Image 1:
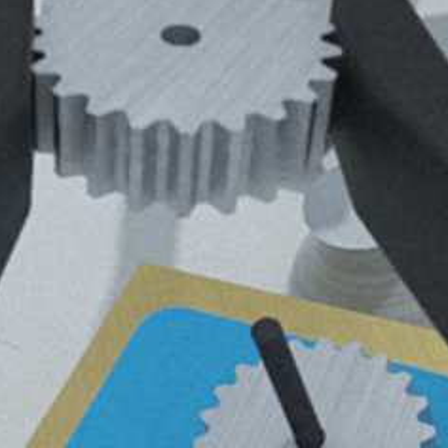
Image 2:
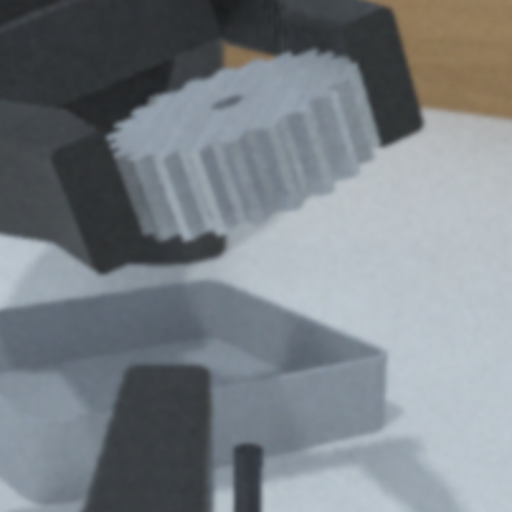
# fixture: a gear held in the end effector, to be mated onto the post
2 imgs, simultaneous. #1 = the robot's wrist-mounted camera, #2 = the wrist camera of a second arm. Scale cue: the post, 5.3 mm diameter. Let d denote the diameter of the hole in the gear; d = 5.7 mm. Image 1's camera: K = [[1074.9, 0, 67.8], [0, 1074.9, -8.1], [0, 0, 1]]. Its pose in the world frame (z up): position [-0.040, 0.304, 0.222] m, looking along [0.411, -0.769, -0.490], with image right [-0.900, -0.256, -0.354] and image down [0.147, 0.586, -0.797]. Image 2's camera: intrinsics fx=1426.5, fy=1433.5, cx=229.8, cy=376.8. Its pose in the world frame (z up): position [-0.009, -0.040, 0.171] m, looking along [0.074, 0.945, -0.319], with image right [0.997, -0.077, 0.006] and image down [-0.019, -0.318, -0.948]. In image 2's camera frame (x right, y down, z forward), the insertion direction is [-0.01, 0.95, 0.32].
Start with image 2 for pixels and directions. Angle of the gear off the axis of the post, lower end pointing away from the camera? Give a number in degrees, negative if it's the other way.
8

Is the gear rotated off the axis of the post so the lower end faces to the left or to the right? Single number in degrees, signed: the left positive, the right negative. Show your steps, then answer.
Lower end at [253, 179]
10 mm back along its center line: [234, 122]
If it were straight, that would be at [254, 118]
The difference has a component of 19.6 px to the left
At about 6.18 px/mm, that's 19.6 / 6.18 = 3.2 mm
Its rear end leans asin(3.2 / 10) = 19° that way, so its lower end points to the right
=> -19

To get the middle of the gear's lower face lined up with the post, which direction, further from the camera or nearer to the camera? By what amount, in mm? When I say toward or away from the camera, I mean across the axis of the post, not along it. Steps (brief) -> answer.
Image 2: lower end at [253, 179], post at [248, 448]
Image 1: lower end at [176, 114], post at [265, 330]
Let g be the gap along the axis, d the offset away from image 2's camera, and s the offset to the right in image 2
s ≈ 0.4 mm
In image 2 it looks 44.0 mm out along the axis: 0.93 g + 0.37 d = 44.0
In image 1 it looks 31.5 mm out along the axis: 0.65 g - 0.65 d + 0.38 s = 31.5
Solving: g = 47.6 mm, d = -0.7 mm
=> Further, 0.7 mm
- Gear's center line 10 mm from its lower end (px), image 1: [179, 56]
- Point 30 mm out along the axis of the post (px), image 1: [213, 202]
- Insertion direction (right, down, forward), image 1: [0.35, 0.80, 0.49]
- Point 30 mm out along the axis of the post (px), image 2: [249, 282]
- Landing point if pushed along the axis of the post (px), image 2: [250, 449]
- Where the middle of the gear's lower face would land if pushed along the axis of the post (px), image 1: [264, 327]
